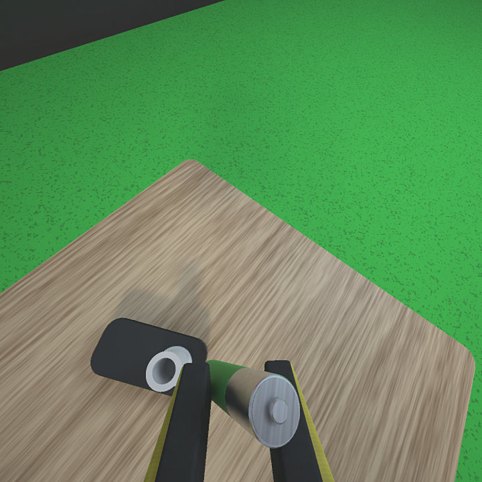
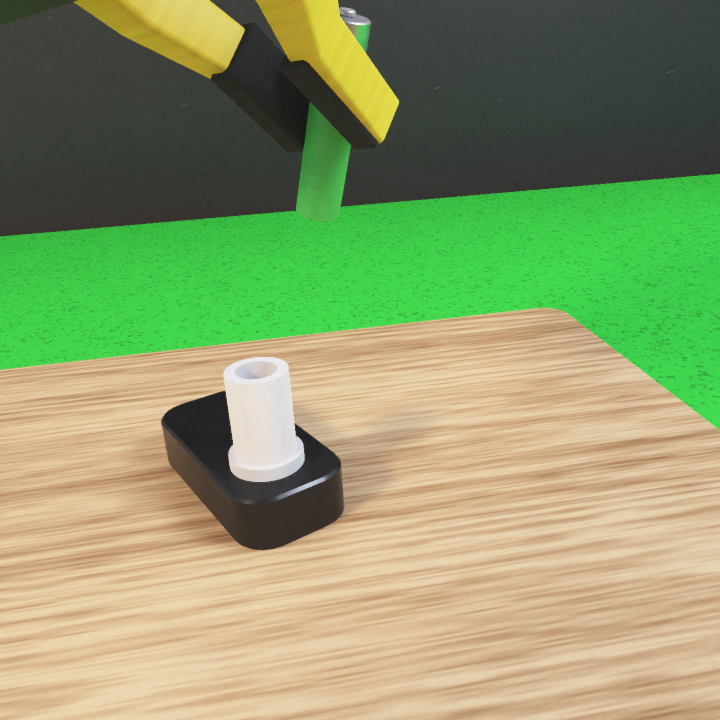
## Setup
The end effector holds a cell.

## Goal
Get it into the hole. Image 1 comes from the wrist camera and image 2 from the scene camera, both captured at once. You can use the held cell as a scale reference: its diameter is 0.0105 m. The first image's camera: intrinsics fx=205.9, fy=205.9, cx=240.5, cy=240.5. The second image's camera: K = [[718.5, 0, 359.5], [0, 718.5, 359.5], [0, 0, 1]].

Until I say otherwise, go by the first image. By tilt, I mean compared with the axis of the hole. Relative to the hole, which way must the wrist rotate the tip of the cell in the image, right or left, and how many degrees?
Right, 16.9 degrees
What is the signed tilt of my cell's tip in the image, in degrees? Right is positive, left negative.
-16.9°
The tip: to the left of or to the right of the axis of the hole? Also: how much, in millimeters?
27.2 mm right
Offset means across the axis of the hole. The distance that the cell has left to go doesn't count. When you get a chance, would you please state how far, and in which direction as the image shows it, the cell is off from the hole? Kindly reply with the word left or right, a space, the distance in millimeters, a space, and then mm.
right 27.2 mm
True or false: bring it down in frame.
True
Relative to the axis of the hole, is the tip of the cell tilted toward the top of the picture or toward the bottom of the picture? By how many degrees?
0.5 degrees down
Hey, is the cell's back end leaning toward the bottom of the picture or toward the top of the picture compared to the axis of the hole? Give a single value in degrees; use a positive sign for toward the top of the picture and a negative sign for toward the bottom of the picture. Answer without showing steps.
0.5
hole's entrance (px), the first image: (164, 370)
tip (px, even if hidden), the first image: (211, 376)
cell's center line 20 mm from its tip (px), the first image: (230, 386)
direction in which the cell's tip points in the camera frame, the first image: [-0.38, 0.41, 0.83]
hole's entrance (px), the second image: (256, 370)
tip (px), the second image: (317, 212)
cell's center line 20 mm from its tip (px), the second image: (329, 130)
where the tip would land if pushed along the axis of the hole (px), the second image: (331, 390)
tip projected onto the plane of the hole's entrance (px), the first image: (214, 363)
